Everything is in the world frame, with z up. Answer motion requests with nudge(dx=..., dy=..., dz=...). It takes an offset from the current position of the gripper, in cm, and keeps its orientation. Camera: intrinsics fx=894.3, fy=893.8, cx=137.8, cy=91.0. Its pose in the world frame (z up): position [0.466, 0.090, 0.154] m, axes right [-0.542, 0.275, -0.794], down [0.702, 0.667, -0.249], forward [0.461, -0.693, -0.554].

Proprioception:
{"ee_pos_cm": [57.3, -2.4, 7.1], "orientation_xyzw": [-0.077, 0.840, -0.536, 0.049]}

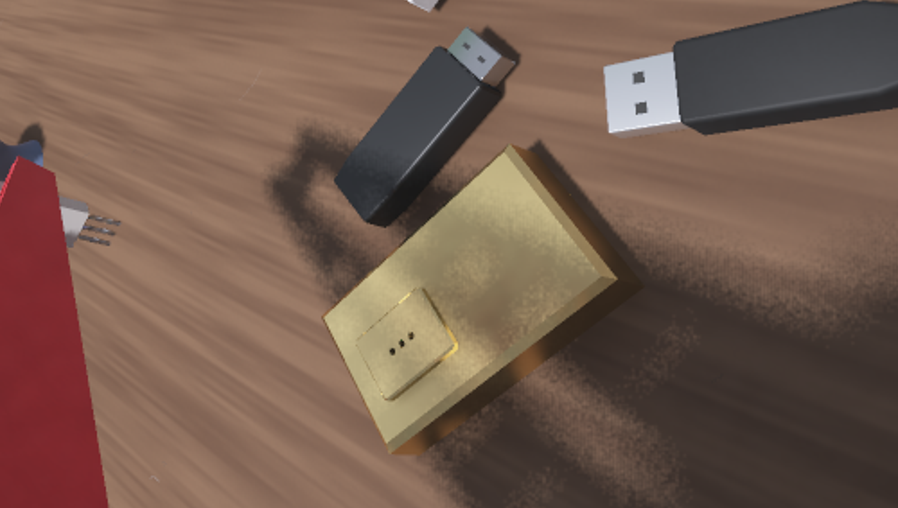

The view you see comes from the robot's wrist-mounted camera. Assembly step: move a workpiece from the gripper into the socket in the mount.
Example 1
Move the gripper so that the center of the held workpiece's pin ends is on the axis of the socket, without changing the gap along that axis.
nudge(dx=-2.2, dy=3.5, dz=0.0)
